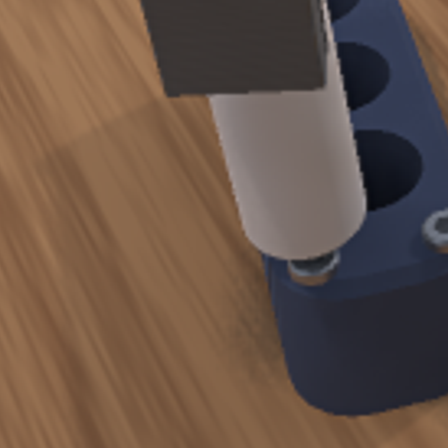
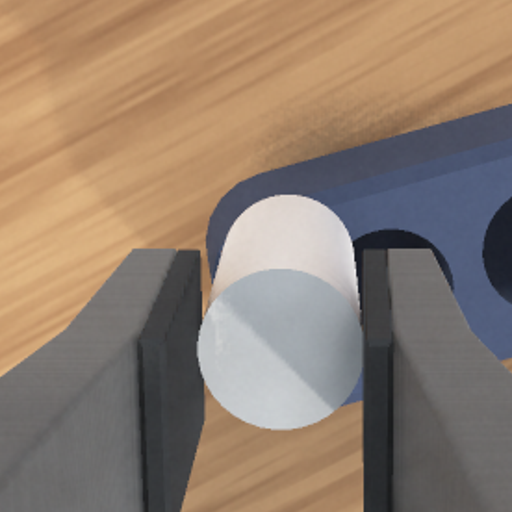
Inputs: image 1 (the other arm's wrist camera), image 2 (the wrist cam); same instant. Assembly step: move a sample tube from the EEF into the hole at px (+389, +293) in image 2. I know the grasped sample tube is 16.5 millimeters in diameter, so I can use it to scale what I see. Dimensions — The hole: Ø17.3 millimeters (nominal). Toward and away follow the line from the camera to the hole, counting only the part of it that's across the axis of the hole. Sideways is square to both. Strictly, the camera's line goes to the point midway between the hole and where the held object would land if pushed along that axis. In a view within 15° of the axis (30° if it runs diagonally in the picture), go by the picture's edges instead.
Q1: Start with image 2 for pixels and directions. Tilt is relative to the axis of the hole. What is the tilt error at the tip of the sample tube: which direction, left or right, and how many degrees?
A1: Right, 5°

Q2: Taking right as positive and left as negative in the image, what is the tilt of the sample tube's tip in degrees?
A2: 5°

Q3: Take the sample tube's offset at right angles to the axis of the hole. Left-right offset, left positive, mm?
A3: 9.5 mm

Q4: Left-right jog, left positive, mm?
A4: -9.5 mm

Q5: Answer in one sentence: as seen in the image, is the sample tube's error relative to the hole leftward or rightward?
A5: Its error is leftward.

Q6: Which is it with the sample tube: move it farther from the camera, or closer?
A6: Move it farther from the camera, 11.5 mm.

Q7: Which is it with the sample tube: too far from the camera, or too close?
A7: Too close to the camera, 11.5 mm.

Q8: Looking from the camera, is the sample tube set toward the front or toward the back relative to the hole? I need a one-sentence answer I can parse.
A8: It is set toward the front.

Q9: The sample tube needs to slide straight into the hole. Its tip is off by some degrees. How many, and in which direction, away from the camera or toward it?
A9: 4 degrees, away from the camera.

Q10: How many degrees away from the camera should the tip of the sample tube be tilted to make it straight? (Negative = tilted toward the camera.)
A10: -4°
